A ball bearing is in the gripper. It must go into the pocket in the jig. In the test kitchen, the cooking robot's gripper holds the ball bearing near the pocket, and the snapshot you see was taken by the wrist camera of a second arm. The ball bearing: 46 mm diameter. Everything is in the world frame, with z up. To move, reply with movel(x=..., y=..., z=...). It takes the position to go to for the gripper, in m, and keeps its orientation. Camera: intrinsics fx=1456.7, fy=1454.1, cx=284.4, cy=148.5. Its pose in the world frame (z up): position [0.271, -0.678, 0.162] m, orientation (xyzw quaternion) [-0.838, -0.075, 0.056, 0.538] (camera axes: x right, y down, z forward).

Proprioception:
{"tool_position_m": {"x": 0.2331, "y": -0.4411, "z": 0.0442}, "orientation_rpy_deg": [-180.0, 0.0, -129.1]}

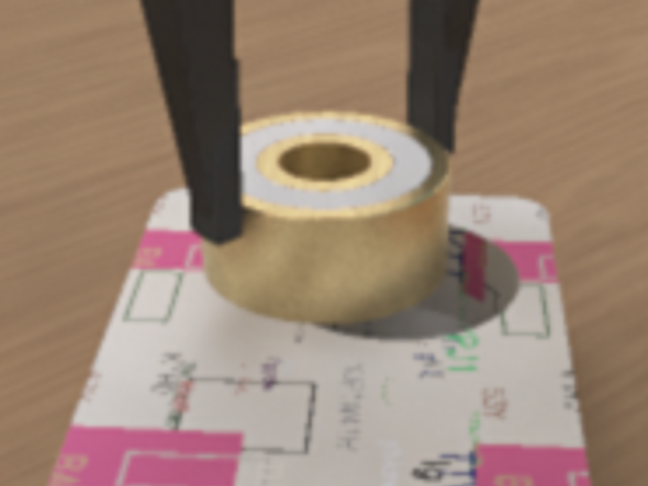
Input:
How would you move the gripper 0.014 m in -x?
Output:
movel(x=0.2191, y=-0.4411, z=0.0442)
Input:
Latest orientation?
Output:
[-180.0, 0.0, -129.1]
